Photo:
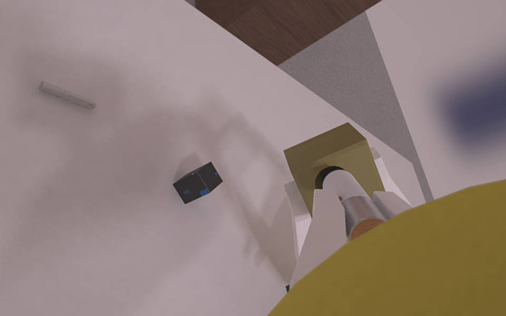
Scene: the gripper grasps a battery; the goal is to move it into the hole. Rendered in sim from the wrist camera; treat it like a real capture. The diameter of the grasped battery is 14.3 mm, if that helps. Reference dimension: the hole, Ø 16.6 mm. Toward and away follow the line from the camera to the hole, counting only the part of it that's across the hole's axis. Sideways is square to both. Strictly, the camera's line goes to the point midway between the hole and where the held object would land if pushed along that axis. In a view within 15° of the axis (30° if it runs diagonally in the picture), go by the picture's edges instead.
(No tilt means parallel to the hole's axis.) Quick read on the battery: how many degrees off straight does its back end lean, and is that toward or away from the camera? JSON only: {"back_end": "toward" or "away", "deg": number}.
{"back_end": "toward", "deg": 5.1}

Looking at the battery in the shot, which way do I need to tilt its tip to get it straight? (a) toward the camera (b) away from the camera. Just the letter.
a

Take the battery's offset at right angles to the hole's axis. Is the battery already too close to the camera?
Yes

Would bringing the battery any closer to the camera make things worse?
Yes

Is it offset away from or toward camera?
Toward
